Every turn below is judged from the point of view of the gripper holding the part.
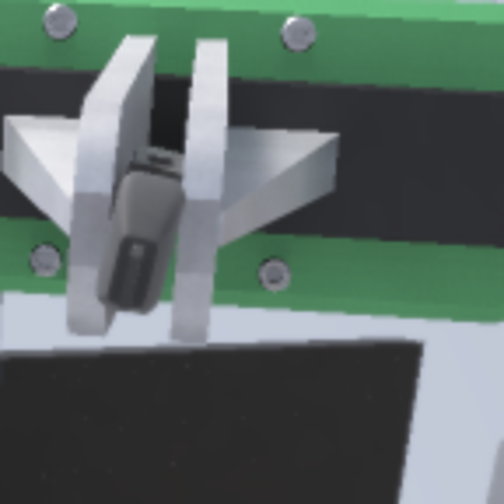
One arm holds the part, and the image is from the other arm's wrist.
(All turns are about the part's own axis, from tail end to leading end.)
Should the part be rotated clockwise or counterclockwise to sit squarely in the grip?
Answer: Clockwise
